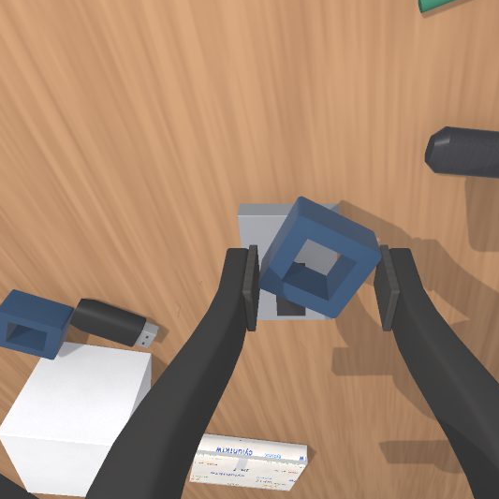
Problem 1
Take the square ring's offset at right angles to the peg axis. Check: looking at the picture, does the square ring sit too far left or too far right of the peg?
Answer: Too far right

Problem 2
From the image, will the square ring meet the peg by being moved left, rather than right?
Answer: Yes

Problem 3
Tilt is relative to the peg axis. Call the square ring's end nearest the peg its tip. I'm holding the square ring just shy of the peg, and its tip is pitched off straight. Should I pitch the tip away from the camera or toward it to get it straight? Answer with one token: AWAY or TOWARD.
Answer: TOWARD

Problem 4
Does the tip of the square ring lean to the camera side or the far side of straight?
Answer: It leans to the far side, by 8°.

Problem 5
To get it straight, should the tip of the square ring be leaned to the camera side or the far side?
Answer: Lean it 8° to the camera side.

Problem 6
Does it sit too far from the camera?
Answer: No.

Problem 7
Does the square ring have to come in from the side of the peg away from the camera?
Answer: No

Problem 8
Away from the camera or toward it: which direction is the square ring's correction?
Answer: Away from the camera.

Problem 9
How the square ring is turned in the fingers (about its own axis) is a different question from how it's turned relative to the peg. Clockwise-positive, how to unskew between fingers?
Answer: -28°

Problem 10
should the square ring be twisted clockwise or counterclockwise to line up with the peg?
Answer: counterclockwise
